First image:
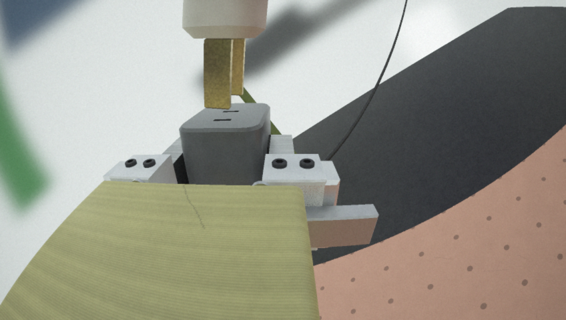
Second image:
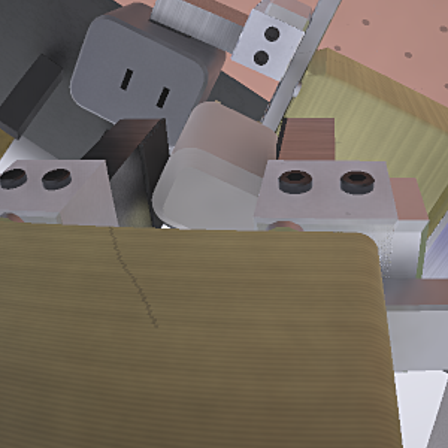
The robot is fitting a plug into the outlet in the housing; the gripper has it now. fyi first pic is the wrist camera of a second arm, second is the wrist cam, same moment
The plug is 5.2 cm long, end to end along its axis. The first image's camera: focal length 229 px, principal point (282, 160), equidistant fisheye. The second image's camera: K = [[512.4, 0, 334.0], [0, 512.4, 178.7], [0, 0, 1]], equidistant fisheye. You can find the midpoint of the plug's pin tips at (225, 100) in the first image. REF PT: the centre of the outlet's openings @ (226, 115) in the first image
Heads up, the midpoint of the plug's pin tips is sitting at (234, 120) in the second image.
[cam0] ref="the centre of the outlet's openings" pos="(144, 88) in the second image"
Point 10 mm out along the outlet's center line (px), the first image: (225, 90)
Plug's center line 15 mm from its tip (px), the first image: (226, 43)
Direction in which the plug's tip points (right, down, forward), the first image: [-0.09, 0.85, 0.51]
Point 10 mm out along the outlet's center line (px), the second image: (133, 99)
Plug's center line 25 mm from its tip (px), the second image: (226, 154)
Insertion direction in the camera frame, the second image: [0.00, -0.45, 0.89]
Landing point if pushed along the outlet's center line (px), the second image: (241, 106)
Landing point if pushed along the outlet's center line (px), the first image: (228, 142)
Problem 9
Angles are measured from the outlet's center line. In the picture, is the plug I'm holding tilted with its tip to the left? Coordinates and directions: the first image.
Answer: Yes
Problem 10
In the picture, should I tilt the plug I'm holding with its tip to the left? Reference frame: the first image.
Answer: No
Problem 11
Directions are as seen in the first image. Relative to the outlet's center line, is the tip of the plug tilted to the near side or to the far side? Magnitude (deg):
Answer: 6° to the far side
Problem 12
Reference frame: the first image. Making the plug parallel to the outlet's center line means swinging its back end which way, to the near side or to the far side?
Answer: Far side
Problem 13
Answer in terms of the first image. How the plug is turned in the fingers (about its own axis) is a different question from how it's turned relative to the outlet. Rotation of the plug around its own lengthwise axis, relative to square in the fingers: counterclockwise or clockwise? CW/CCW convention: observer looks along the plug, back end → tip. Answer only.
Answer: Clockwise
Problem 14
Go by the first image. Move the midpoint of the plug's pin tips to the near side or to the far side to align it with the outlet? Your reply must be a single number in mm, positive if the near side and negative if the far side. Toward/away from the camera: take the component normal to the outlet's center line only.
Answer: -30.1
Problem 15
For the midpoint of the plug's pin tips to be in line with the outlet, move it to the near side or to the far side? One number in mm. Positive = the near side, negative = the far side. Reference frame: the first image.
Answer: -30.1
